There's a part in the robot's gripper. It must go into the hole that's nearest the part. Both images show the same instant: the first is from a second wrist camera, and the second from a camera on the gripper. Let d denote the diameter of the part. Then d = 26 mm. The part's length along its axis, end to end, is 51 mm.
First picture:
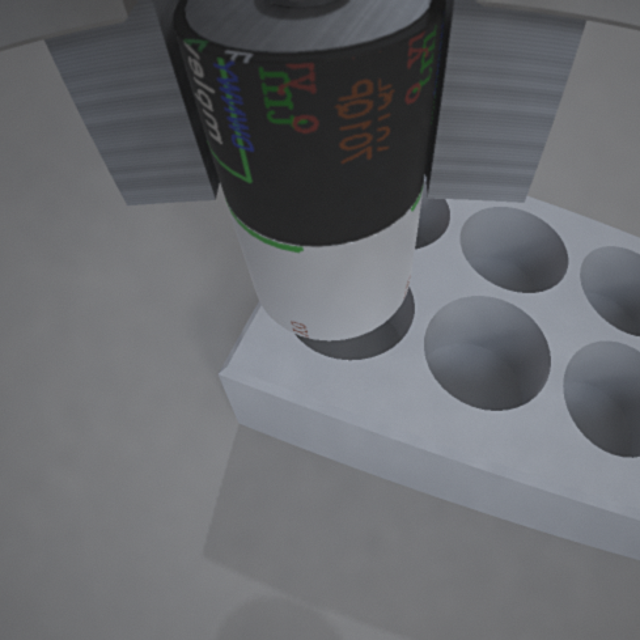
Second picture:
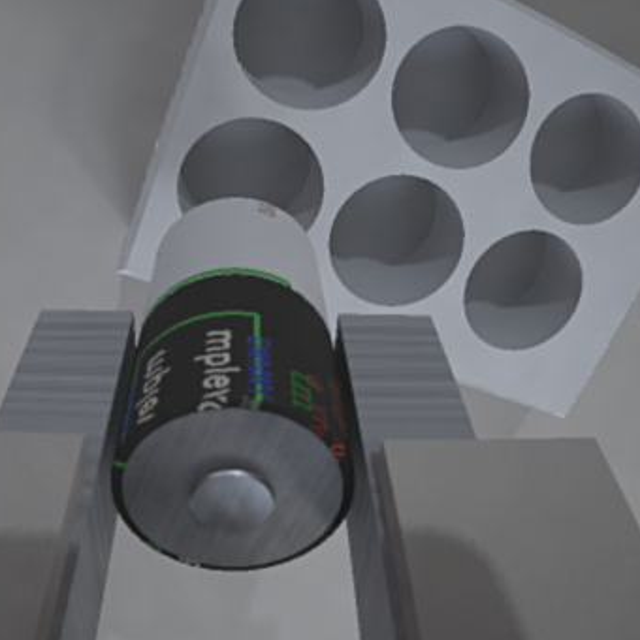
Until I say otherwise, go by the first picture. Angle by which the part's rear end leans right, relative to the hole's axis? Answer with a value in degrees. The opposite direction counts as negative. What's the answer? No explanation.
-2
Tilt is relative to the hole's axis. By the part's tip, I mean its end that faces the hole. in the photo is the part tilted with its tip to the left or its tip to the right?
right
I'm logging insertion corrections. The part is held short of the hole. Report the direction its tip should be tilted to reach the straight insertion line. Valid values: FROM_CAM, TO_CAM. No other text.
TO_CAM
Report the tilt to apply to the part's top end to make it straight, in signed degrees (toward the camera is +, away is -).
-5°
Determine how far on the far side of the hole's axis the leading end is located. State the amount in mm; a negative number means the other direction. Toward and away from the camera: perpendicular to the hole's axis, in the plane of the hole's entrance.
-7.7
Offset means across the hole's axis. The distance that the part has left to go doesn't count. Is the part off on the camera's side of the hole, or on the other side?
the camera's side
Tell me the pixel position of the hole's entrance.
(350, 303)
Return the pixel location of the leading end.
(331, 271)
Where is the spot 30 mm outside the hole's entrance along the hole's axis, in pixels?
(354, 196)
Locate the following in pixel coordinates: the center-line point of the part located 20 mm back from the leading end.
(324, 190)
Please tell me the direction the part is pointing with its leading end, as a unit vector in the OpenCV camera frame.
[0.02, 0.41, 0.91]
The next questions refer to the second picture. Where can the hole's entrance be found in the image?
(250, 189)
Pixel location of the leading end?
(236, 272)
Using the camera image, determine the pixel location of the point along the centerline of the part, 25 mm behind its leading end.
(235, 361)
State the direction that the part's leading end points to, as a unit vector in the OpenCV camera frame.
[0.06, -0.54, 0.84]
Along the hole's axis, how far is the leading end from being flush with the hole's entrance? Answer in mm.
20.2 mm
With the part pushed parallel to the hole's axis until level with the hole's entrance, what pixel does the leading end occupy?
(232, 230)
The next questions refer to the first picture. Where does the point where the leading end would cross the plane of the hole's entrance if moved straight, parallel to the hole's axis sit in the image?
(332, 335)
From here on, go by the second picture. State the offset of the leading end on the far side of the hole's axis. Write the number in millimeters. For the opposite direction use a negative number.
7.2
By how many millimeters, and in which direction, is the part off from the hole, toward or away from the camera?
7.2 mm away from the camera
